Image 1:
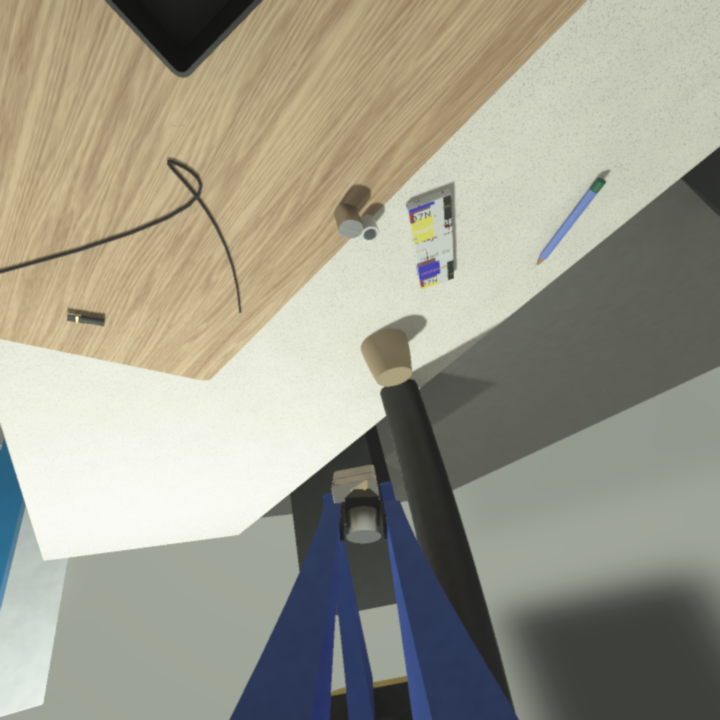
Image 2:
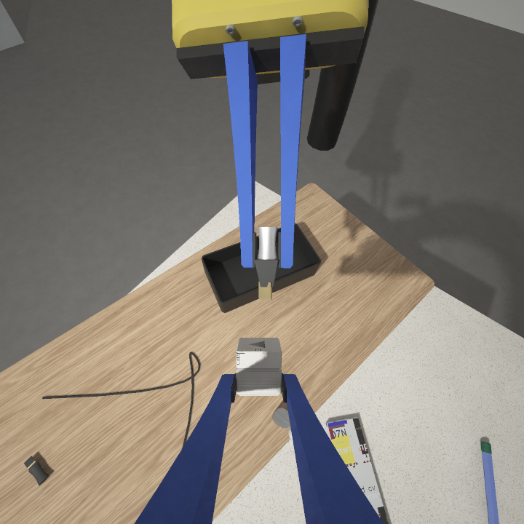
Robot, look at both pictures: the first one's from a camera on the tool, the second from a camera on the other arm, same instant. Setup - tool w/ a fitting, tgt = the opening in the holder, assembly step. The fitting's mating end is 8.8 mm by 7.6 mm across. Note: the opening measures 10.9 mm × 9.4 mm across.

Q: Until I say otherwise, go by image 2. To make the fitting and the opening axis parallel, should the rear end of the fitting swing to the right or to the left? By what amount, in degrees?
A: 0°
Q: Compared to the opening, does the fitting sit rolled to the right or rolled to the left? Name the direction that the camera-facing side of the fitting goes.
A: left
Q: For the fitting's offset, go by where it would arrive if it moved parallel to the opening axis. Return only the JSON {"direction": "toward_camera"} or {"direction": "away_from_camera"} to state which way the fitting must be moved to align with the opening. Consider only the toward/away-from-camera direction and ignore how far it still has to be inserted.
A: {"direction": "toward_camera"}
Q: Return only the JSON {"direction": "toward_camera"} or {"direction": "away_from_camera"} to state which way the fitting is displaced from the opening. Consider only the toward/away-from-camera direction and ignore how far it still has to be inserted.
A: {"direction": "away_from_camera"}
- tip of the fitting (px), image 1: (361, 489)
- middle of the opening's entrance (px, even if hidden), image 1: (357, 502)
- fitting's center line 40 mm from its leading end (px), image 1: (363, 532)
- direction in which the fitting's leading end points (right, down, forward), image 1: [0.00, -0.03, 1.00]
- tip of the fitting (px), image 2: (267, 299)
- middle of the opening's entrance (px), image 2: (258, 343)
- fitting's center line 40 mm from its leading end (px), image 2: (267, 231)
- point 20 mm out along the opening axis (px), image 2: (258, 307)
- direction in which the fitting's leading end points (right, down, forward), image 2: [0.00, 1.00, 0.05]
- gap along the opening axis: 21.7 mm
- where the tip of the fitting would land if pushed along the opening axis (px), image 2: (267, 335)
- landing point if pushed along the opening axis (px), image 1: (361, 472)
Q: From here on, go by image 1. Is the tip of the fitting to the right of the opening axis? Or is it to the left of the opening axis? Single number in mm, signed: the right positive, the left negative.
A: 2.4
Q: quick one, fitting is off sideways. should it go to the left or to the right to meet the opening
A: to the left
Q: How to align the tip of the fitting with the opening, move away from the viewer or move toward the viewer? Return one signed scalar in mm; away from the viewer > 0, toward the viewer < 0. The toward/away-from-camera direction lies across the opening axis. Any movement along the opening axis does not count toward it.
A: 15.2
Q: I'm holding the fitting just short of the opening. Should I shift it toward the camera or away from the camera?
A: I should shift it away from the camera.
